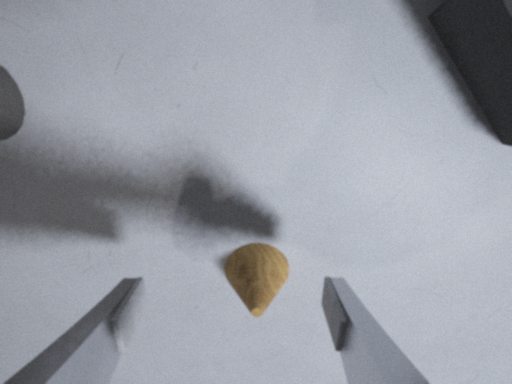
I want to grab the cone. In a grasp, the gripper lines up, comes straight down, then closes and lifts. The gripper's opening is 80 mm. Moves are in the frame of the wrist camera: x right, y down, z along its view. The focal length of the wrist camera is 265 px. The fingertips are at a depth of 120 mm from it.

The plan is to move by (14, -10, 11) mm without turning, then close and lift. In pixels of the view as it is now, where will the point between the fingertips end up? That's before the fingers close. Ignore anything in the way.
(264, 261)

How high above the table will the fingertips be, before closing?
25 mm

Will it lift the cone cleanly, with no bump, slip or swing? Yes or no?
No

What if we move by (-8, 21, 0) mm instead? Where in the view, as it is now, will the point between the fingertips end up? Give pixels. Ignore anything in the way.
(215, 335)
